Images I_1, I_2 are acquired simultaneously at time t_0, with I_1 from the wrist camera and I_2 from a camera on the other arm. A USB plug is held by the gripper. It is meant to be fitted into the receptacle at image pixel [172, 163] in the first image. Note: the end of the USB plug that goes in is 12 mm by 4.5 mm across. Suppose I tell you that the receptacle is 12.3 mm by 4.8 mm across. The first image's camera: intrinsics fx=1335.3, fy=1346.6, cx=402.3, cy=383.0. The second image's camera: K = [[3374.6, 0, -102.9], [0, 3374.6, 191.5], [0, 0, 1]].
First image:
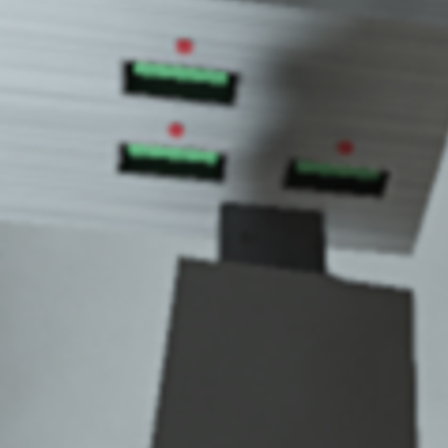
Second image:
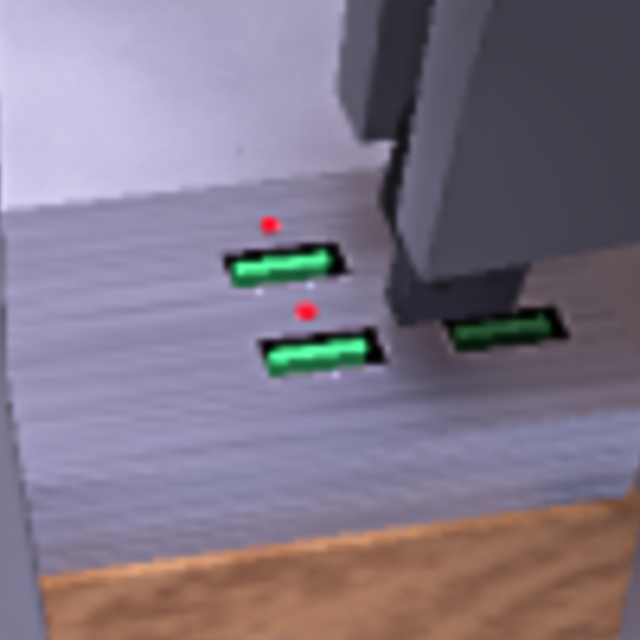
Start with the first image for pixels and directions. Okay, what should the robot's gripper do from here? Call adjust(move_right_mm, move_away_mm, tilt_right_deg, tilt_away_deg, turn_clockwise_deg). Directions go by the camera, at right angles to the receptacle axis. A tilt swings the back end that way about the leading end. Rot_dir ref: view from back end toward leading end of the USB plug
adjust(-11.2, -2.1, 0, 0, 0)

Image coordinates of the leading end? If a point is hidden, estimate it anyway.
(270, 217)

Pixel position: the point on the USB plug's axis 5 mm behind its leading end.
(271, 250)

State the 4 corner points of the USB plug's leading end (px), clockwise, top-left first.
(219, 198), (325, 208), (319, 236), (215, 227)

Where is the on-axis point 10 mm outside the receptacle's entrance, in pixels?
(169, 226)

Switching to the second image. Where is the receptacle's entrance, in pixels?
(322, 352)

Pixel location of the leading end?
(448, 304)

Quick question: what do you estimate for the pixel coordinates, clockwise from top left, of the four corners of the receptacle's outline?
(255, 341), (374, 326), (390, 363), (269, 378)

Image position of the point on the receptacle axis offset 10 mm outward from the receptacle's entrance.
(341, 282)

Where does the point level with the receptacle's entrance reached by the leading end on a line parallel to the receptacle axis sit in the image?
(435, 346)

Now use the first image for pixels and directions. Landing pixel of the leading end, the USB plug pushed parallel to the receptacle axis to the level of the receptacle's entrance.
(269, 179)
